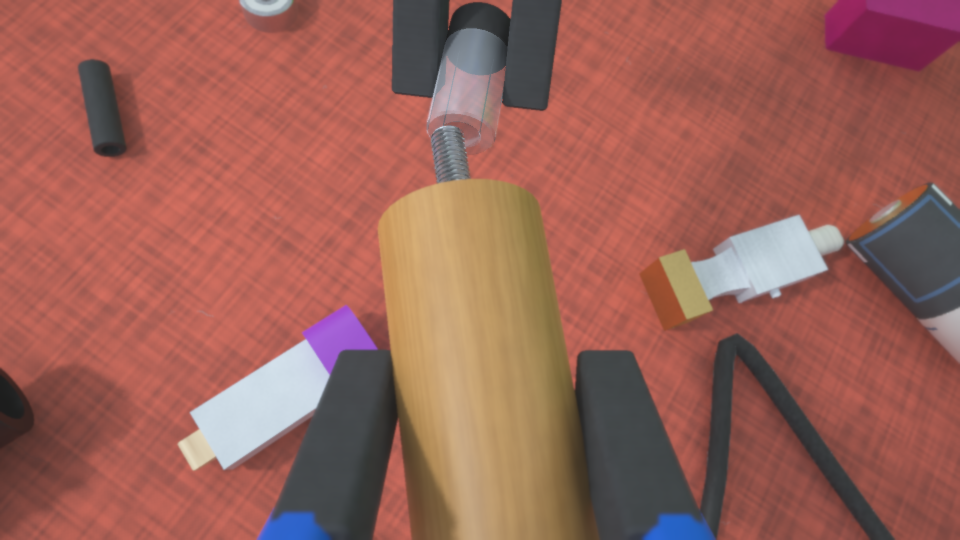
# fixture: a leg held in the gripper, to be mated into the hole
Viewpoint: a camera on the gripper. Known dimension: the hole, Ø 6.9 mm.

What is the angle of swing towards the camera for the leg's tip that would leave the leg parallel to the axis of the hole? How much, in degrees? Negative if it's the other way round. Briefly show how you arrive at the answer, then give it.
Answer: If it were straight, the leg would be seen about 55° from end-on
It's seen about 53° from end-on
Its rear end leans 55 - 53 = 2° nearer to the camera, so its tip points further from the camera
Answer: 2
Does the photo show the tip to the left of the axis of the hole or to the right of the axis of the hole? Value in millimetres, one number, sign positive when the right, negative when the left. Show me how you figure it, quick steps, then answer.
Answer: Tip at (446, 135), hole at (460, 135)
Gap along the axis ≈ 1.2 mm
Pushed straight in, it lands at (448, 129)
Its miss has a component of 13.1 px to the left
Scale that way ≈ 5.66 px/mm
Offset = 13.1 / 5.66 = 2.3 mm
Answer: -2.3
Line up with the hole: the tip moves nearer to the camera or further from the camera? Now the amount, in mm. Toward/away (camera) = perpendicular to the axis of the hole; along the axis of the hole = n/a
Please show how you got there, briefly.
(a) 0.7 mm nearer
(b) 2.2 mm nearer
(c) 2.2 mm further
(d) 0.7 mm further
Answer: Tip at (446, 135), hole at (460, 135)
Gap along the axis ≈ 1.2 mm
Pushed straight in, it lands at (448, 129)
Its miss has a component of 2.4 px nearer to the camera
Scale that way ≈ 3.38 px/mm
Offset = 2.4 / 3.38 = 0.7 mm
Answer: d
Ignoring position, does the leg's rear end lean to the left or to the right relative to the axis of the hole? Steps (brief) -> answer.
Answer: Tip at (446, 135)
50 mm back along its center line: (488, 419)
If it were straight, that would be at (387, 419)
The difference has a component of 98.9 px to the right
At about 6.99 px/mm, that's 98.9 / 6.99 = 14.1 mm
Its rear end leans asin(14.1 / 50) = 16° that way, so its tip points to the left
Answer: right
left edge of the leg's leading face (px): (430, 135)
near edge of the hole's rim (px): (463, 123)
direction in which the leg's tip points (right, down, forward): [-0.14, -0.90, 0.41]
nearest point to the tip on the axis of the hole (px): (459, 140)
